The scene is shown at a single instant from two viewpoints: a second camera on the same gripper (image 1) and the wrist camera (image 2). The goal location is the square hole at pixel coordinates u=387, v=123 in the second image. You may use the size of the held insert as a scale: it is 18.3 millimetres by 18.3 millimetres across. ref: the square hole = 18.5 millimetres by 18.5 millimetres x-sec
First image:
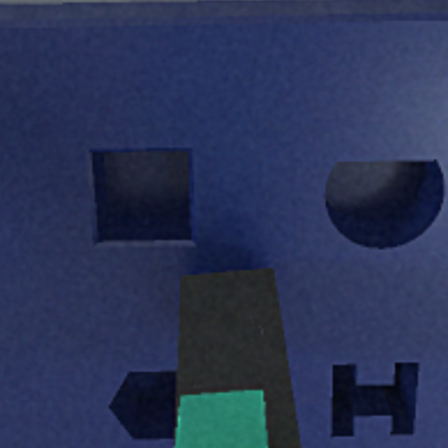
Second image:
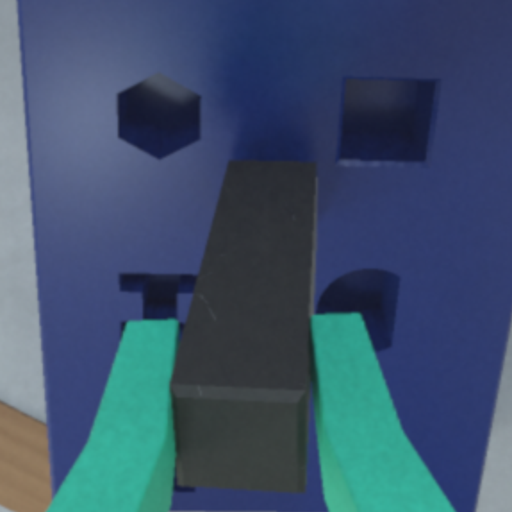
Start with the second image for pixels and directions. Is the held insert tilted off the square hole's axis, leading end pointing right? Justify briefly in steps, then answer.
Leading end at (273, 196)
50 mm back along its center line: (249, 363)
If it were straight, that would be at (287, 360)
The difference has a component of 36.9 px left
At about 6.44 px/mm, that's 36.9 / 6.44 = 5.7 mm
Its tail end leans asin(5.7 / 50) = 7° that way, so its leading end points right
=> yes
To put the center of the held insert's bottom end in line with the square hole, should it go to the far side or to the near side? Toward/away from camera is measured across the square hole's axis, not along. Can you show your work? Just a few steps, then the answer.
The second image: leading end at (273, 196), square hole at (387, 123)
The first image: leading end at (230, 307), square hole at (142, 198)
Let g be the gap along the axis, d the offset away from the second image's camera, and s the offset to the right in the second image
s ≈ -26.7 mm
In the second image it looks 5.5 mm out along the axis: 0.45 g + 0.88 d + 0.16 s = 5.5
In the first image it looks 16.9 mm out along the axis: 0.35 g - 0.5 d - 0.79 s = 16.9
Solving: g = 2.2 mm, d = 10.0 mm
=> near side
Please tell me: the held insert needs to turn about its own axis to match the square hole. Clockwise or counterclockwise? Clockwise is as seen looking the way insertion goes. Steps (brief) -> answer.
Across its leading end, its midline runs from (236, 195) to (311, 197)
Matched to the square hole, that would run from (236, 193) to (311, 200)
So it's rolled about 4° counterclockwise
=> clockwise
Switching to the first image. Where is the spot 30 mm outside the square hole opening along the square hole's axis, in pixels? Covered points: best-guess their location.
(125, 262)
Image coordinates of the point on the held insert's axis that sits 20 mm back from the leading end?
(234, 369)
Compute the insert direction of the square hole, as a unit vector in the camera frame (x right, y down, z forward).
[-0.02, -0.36, 0.93]
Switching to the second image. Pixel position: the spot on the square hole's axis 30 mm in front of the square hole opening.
(417, 195)
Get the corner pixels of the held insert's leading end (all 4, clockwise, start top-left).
(234, 162), (311, 164), (311, 230), (237, 228)
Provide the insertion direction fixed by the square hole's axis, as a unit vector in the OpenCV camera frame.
[-0.02, -0.36, 0.93]
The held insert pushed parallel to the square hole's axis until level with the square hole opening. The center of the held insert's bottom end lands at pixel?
(273, 192)
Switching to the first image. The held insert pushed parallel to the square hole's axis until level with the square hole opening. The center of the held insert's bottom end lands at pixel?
(230, 302)
